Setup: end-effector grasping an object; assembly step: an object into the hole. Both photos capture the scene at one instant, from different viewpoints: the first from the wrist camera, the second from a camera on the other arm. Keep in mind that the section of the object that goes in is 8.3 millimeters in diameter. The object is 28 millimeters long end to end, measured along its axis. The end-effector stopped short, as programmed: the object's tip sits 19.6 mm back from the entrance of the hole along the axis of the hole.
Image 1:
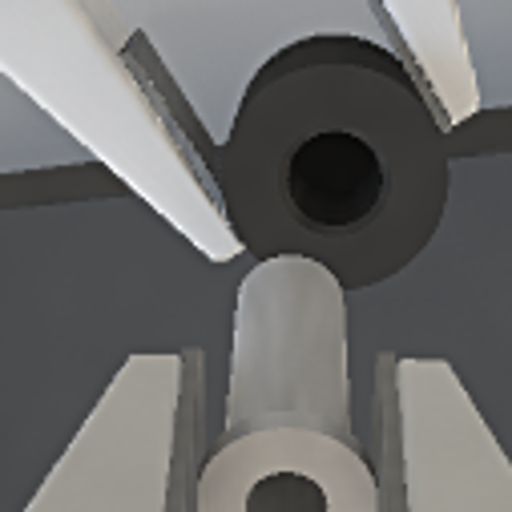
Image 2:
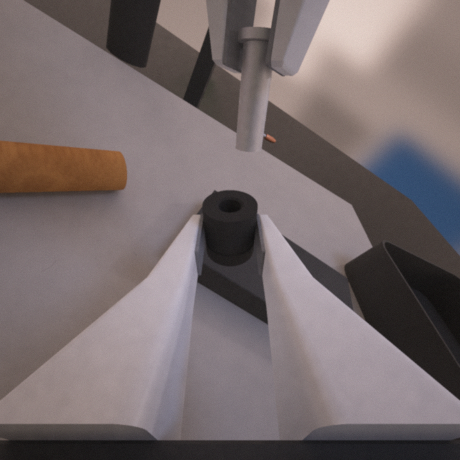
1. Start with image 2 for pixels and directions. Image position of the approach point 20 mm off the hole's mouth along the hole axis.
(229, 150)
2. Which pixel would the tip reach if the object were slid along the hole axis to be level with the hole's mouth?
(245, 200)
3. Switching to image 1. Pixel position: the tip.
(290, 304)
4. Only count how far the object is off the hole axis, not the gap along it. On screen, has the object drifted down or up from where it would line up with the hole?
Down
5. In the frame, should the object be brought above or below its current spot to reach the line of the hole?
Above
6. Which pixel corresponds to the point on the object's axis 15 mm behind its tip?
(288, 399)
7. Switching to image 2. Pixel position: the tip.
(248, 148)
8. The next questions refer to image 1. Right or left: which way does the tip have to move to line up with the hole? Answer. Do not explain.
right
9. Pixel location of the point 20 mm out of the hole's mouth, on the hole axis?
(336, 236)
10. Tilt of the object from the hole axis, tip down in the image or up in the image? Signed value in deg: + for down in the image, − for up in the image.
-9
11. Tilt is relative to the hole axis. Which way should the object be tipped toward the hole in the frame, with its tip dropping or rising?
dropping
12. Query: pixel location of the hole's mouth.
(334, 181)
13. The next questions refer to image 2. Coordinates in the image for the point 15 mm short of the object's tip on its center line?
(254, 93)
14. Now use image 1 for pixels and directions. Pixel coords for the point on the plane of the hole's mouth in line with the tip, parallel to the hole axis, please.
(295, 240)
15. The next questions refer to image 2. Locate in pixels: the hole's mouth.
(229, 204)
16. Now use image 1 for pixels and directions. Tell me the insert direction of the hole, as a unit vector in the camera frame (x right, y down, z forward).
[-0.01, -0.38, 0.92]
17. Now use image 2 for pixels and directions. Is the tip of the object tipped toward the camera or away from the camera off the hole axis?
toward
